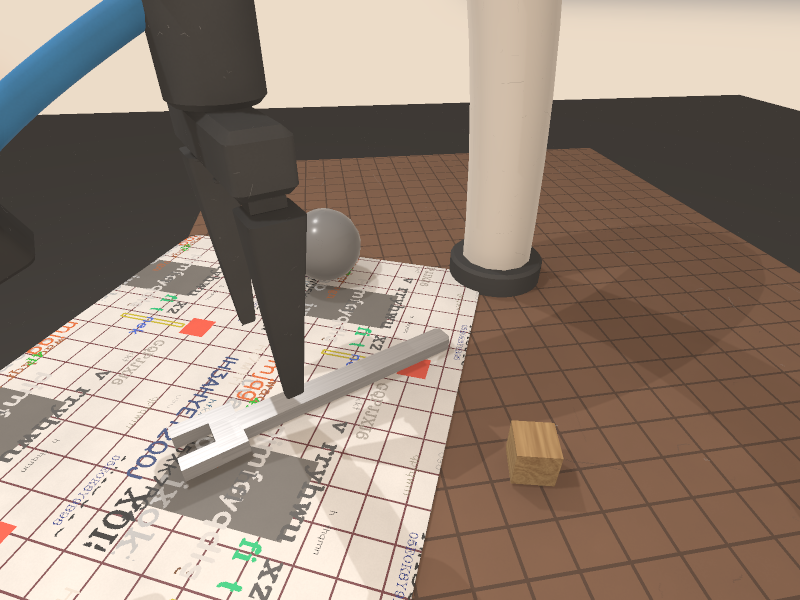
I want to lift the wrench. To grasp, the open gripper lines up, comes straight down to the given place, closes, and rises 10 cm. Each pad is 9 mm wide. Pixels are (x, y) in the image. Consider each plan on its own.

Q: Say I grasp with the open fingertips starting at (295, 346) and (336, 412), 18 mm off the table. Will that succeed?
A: No

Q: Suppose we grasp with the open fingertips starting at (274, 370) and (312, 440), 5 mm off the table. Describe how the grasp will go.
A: It's held firmly, and lifts cleanly.

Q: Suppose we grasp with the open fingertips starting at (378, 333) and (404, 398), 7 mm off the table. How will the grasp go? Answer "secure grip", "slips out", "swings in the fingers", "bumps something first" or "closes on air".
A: swings in the fingers
